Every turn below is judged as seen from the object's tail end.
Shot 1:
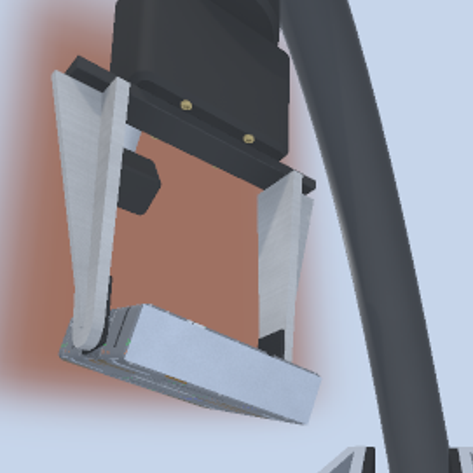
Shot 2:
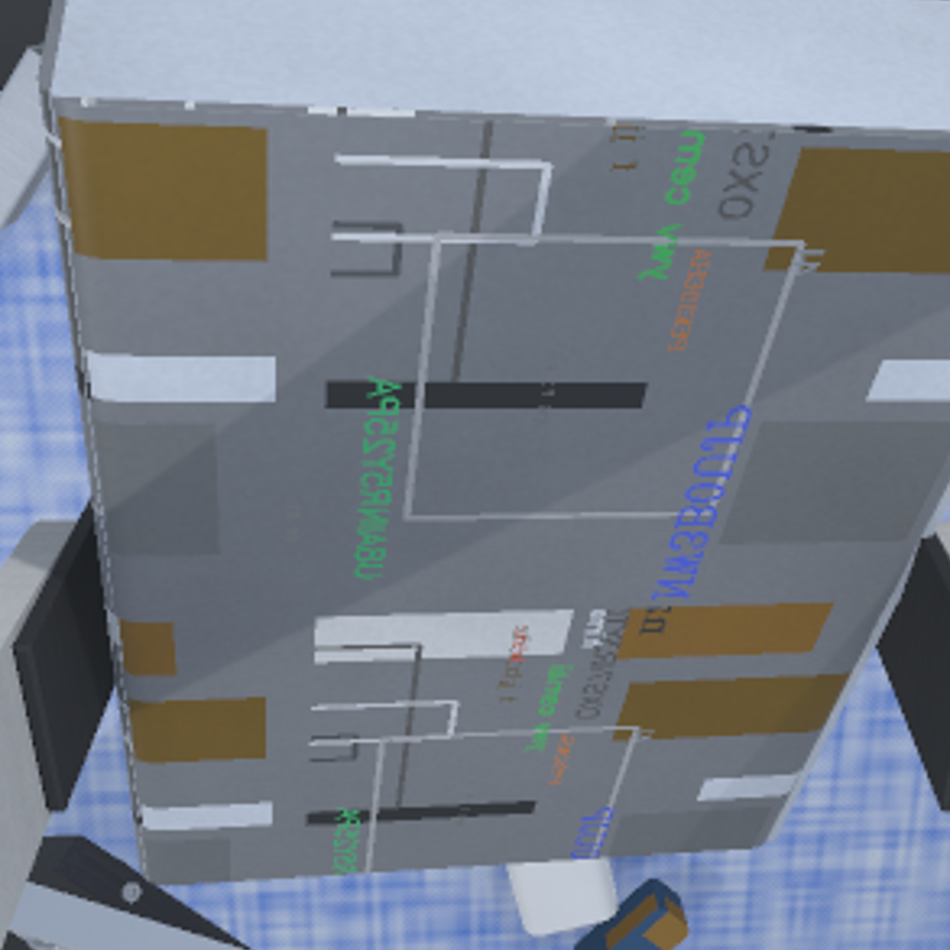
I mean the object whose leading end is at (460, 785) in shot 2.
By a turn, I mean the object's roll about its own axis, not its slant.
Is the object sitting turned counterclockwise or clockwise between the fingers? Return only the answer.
counterclockwise
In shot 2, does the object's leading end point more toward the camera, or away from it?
away
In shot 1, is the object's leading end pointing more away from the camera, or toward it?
toward
